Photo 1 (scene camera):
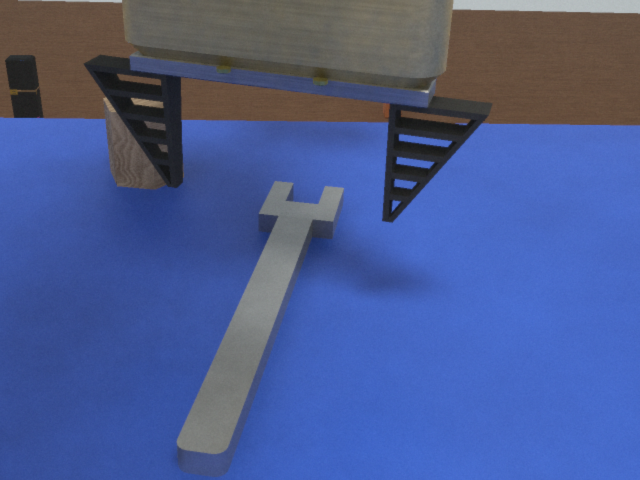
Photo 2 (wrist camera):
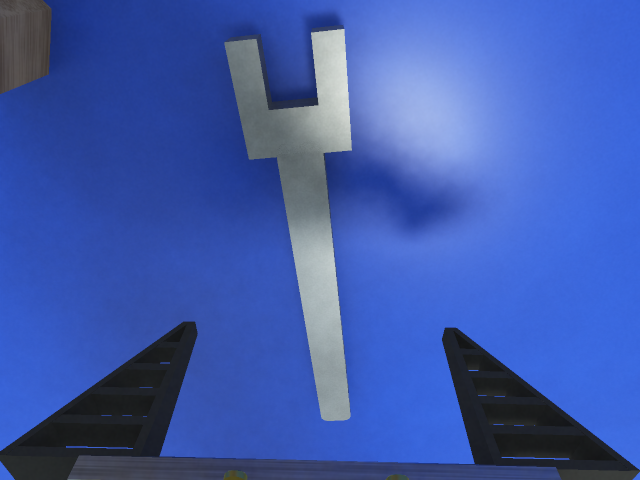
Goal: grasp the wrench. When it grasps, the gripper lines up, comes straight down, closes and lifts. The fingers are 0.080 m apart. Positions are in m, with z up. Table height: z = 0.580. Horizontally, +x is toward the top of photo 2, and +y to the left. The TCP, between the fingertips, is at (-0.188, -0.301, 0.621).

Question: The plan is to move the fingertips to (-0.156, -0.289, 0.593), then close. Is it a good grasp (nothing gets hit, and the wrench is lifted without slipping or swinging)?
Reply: No.

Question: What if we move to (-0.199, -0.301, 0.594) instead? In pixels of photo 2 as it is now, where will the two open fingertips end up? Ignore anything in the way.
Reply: (219, 296) and (422, 301)

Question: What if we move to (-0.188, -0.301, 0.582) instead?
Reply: (221, 257) and (421, 261)

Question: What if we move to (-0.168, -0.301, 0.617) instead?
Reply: (188, 272) and (451, 278)

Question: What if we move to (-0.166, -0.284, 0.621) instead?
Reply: (127, 275) and (398, 281)
